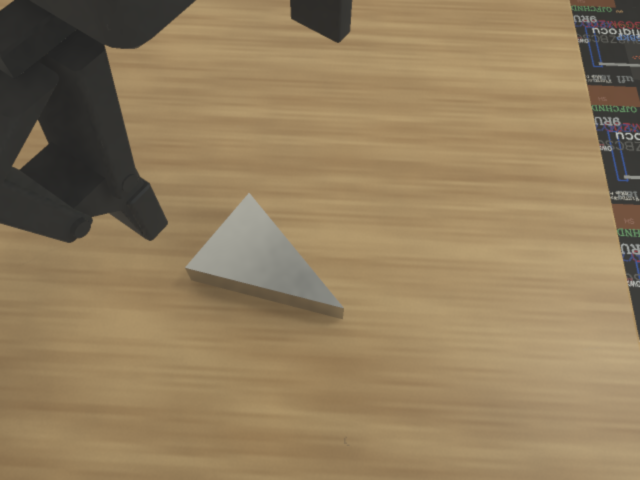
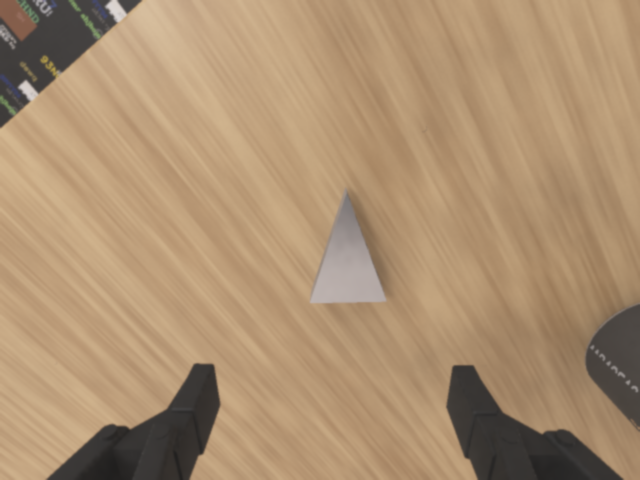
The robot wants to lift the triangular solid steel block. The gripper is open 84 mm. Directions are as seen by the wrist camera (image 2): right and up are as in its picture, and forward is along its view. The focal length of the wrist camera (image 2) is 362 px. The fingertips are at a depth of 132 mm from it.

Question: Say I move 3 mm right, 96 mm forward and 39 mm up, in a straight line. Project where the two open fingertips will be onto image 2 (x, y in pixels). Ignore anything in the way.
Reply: (265, 262) and (398, 261)

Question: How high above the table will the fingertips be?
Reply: -9 mm

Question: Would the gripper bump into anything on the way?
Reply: Yes.
